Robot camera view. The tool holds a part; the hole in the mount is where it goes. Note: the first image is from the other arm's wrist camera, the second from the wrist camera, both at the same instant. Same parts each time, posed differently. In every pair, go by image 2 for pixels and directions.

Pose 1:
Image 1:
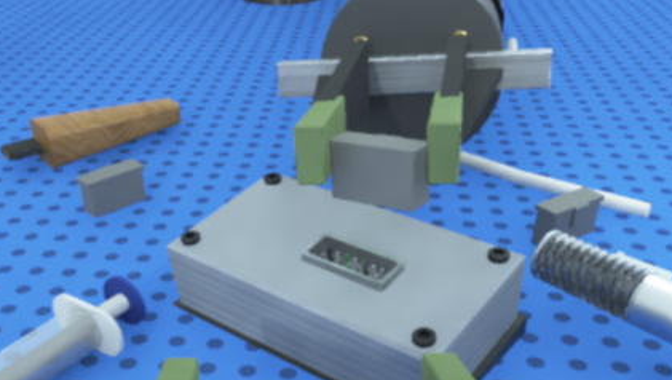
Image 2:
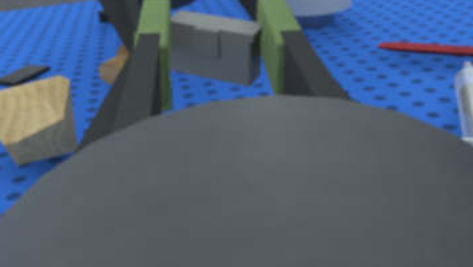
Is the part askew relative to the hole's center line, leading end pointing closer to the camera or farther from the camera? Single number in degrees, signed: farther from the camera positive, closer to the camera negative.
13
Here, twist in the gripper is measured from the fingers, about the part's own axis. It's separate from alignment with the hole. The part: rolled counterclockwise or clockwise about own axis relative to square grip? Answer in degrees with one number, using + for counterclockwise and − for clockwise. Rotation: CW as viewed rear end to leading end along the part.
-28
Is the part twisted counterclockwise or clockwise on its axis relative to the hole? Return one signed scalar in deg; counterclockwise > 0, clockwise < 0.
0
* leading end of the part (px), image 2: (214, 72)

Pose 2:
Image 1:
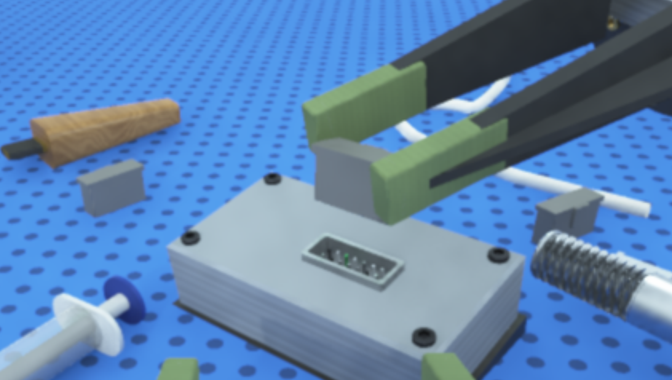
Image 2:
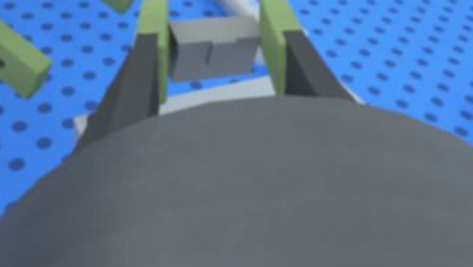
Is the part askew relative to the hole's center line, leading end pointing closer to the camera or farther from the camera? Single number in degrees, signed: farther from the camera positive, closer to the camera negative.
9
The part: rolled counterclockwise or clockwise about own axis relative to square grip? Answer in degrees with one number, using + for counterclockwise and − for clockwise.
19
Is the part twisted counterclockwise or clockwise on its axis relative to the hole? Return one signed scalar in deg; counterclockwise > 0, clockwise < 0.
-4
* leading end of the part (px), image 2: (207, 69)

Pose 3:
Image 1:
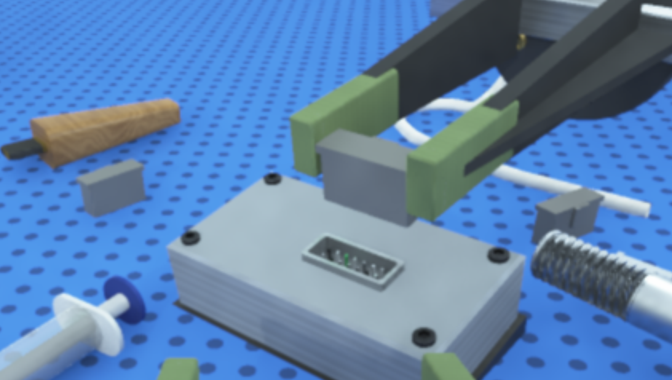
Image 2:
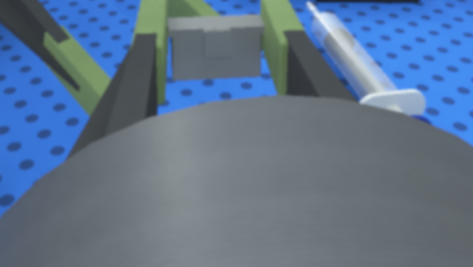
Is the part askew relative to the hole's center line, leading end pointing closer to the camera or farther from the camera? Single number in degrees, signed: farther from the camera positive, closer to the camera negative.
0
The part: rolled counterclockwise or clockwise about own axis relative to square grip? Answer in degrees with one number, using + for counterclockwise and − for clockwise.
3
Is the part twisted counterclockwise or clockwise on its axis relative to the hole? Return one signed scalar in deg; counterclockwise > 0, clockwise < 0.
0
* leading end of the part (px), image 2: (215, 72)

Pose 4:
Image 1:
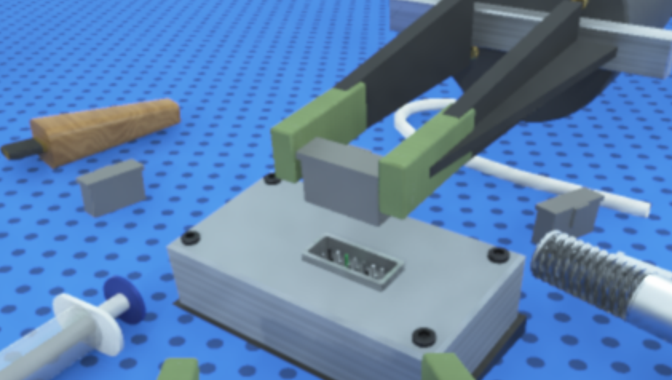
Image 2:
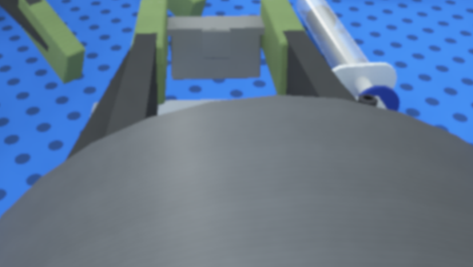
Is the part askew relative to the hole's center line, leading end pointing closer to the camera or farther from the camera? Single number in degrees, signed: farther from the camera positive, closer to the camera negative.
0
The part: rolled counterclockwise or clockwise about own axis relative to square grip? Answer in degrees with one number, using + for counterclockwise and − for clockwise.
0
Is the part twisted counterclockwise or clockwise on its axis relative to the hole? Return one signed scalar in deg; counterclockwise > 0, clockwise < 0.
0
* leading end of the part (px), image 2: (215, 72)
